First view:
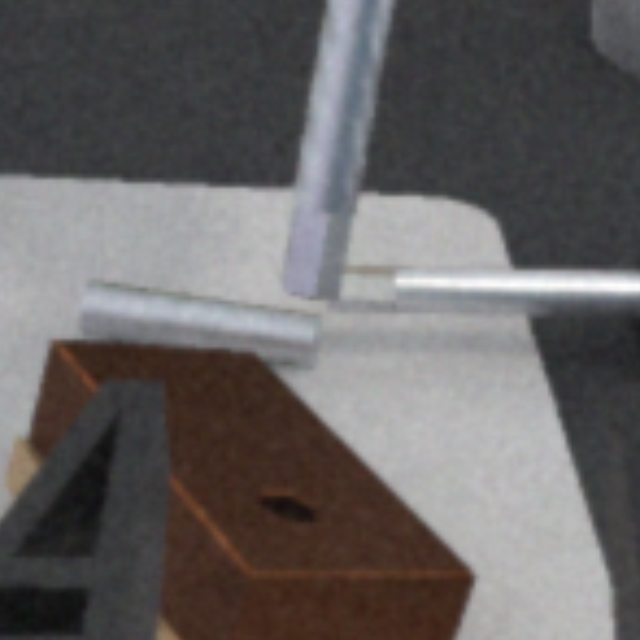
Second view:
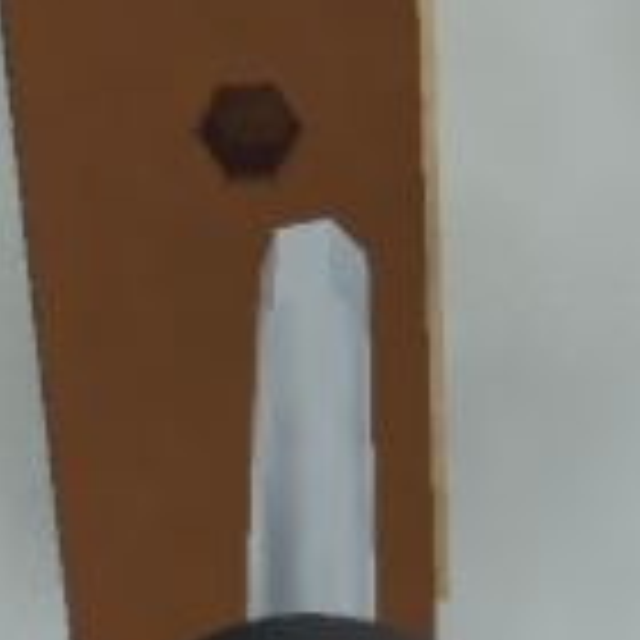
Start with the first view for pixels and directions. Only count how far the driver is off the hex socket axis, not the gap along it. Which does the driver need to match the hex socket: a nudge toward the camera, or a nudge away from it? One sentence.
It needs a nudge away from the camera.

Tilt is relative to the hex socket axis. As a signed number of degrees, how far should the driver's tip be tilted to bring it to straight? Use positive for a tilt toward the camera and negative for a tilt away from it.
-8°

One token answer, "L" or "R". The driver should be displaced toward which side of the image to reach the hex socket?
R

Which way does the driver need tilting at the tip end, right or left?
Left
